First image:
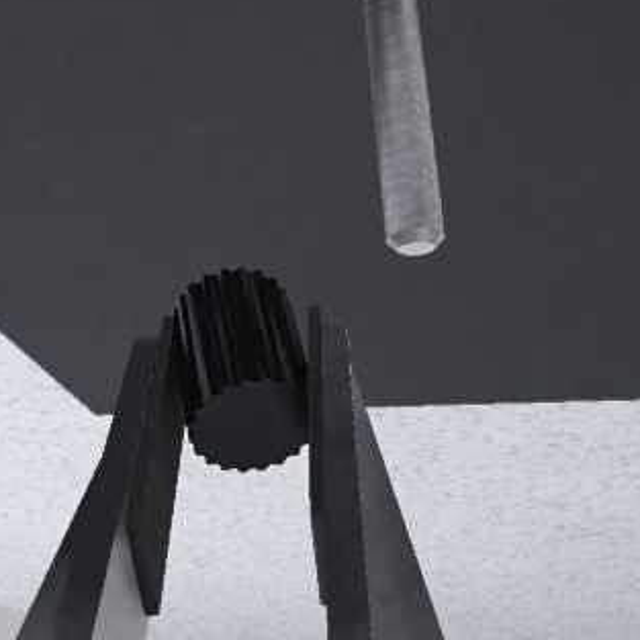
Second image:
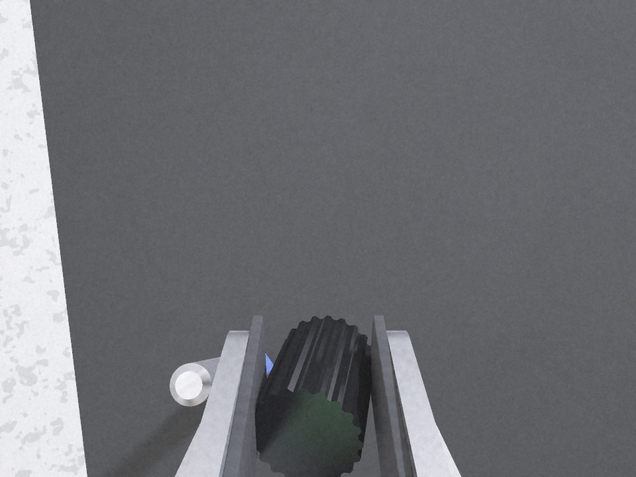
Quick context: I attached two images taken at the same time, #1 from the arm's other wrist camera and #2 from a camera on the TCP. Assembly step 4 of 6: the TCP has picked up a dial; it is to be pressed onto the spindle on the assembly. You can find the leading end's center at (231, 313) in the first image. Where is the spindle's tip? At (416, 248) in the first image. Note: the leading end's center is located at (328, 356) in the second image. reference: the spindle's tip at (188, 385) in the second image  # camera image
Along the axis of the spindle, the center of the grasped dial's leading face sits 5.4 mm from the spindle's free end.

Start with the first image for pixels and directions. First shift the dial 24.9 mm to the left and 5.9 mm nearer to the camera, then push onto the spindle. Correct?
No. That move goes the wrong way. Tilt the dial's rear end 9° to the left and 31° further from the camera, pivoting on its leading end. Shift the dial 24.9 mm to the right and 5.9 mm nearer to the camera. Then guide it straight on.
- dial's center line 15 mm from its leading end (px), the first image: (248, 395)
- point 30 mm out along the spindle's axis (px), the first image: (441, 486)
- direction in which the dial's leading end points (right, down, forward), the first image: [-0.18, -0.55, 0.82]
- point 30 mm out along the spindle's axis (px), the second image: (128, 407)
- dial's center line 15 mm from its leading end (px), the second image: (311, 413)
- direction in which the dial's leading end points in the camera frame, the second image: [0.18, -0.33, 0.93]
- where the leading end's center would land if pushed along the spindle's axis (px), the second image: (327, 355)
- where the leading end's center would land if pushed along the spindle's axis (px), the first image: (229, 275)
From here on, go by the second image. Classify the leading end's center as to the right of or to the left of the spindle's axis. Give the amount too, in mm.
25.1 mm right
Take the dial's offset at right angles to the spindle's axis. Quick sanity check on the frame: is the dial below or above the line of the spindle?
Above
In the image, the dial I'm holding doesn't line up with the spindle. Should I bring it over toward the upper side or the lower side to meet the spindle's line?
lower
